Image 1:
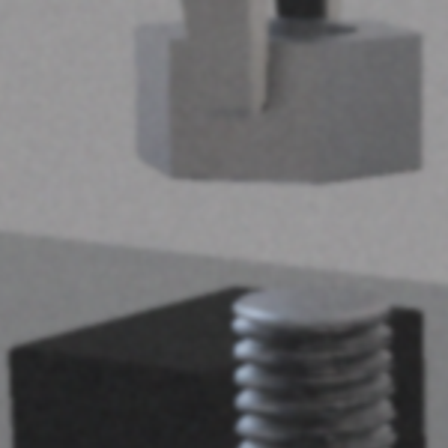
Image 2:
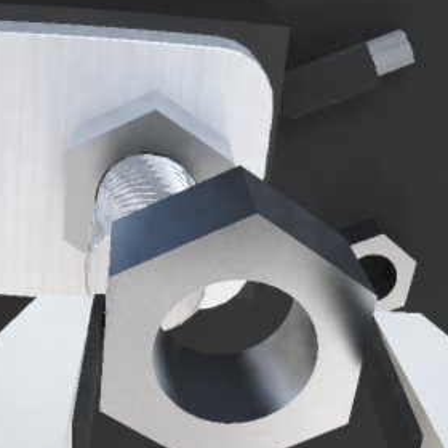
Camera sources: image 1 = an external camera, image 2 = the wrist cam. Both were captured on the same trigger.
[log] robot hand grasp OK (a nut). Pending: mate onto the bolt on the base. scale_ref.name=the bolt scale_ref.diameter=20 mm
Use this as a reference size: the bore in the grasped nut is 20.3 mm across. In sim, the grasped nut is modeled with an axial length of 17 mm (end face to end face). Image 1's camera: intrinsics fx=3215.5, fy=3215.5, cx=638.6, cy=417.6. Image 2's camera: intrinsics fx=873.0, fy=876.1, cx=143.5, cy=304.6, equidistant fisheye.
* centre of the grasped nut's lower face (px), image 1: [278, 164]
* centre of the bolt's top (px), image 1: [312, 300]
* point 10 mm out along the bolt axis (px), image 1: [310, 220]
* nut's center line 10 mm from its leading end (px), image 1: [278, 85]
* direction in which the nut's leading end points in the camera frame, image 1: [-0.02, 0.98, 0.21]
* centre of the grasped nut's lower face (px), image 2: [223, 291]
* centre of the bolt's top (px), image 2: [145, 281]
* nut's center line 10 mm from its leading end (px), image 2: [230, 326]
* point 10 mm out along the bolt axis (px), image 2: [144, 310]
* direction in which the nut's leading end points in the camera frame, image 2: [-0.01, -0.47, 0.88]
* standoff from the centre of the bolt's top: 15.1 mm
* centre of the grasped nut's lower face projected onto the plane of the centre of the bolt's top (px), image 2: [216, 248]
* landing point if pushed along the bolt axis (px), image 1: [282, 282]
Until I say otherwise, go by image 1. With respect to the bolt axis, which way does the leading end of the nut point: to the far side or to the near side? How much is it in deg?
1 degree to the near side
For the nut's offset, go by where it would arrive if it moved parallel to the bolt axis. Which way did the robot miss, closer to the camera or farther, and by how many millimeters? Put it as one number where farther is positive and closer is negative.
+11.7 mm
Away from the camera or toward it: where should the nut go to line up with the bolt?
Toward it
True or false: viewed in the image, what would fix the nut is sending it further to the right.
True
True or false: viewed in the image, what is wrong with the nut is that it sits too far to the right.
False
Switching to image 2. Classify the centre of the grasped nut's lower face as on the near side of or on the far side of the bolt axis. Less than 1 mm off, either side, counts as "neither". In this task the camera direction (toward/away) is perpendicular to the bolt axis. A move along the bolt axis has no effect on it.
near side
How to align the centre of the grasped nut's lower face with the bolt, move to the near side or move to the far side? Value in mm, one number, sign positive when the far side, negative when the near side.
+4.9
